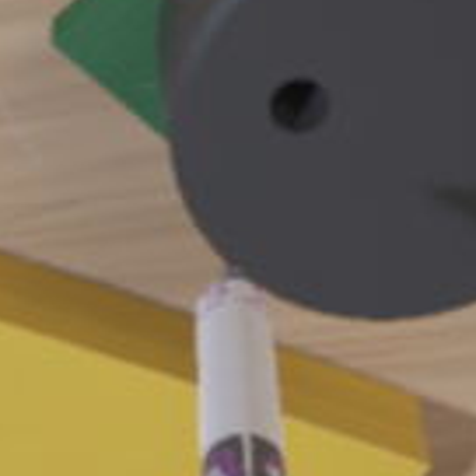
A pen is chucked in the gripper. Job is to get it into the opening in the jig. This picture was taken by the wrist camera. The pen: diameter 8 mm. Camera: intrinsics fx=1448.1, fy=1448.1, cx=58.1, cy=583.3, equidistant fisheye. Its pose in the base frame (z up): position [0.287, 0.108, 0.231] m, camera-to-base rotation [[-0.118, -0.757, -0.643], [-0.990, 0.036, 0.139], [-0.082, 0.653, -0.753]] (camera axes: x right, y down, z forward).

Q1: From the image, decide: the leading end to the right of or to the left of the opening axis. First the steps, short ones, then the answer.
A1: Leading end at (229, 261), opening at (299, 106)
Gap along the axis ≈ 36.0 mm
Pushed straight in, it lands at (204, 124)
Its miss has a component of 96.2 px to the left
Scale that way ≈ 7.18 px/mm
Offset = 96.2 / 7.18 = 13.4 mm
Answer: left

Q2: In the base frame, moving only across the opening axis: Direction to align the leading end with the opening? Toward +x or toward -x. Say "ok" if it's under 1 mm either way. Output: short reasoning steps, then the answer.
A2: Move to the right ≈ 13.4 mm, along [0.17, -0.98, -0.06]
Move further from the camera ≈ 0.5 mm, along [-0.98, -0.16, -0.10]
x: 13.4 × 0.17 + 0.5 × -0.98 = 1.8 mm
Answer: +x

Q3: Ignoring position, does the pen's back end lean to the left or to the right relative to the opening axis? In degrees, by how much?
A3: 2° left

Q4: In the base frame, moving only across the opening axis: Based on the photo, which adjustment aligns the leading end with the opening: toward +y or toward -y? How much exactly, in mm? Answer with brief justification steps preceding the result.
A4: Move to the right ≈ 13.4 mm, along [0.17, -0.98, -0.06]
Move further from the camera ≈ 0.5 mm, along [-0.98, -0.16, -0.10]
y: 13.4 × -0.98 + 0.5 × -0.16 = -13.2 mm
Answer: 13.2 mm -y

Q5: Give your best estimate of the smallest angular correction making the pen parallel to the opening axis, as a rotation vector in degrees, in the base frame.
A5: [3, -7, 0]

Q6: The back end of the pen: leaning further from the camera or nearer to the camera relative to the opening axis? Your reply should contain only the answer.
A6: nearer

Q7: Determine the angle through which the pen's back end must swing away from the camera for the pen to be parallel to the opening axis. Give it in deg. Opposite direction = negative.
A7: 7

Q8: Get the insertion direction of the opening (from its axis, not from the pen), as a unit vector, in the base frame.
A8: [0.09, 0.07, -0.99]

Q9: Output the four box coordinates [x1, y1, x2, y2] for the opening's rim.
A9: [268, 78, 329, 132]

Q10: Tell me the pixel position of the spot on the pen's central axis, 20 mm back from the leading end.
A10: (235, 344)

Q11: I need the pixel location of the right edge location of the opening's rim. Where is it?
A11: (329, 99)
